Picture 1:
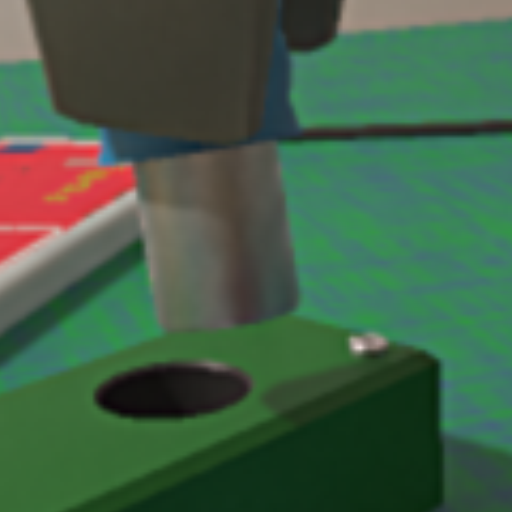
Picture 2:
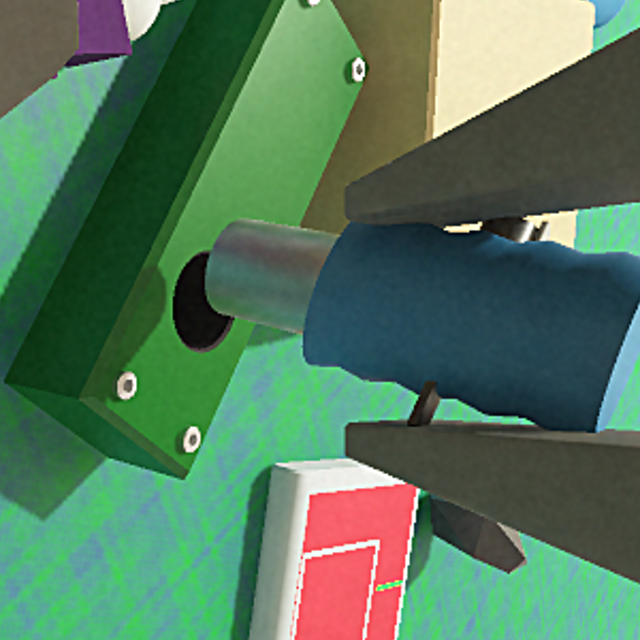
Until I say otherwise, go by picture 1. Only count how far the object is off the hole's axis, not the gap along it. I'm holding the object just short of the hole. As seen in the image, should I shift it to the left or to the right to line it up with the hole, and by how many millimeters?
To the left, 6.1 mm
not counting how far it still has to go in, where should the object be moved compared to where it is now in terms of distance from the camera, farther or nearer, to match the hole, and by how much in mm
farther, 8.2 mm
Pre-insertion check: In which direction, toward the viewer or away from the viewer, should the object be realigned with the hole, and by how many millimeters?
Away from the viewer, 8.2 mm
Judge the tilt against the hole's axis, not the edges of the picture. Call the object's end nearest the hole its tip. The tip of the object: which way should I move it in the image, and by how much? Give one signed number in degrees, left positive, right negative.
5.1°
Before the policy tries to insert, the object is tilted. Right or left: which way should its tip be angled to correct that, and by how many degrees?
Left, 5.1 degrees
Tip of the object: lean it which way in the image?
Left
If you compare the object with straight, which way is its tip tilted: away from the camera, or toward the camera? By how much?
Toward the camera, 10.8 degrees
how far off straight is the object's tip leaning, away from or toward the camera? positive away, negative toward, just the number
-10.8°
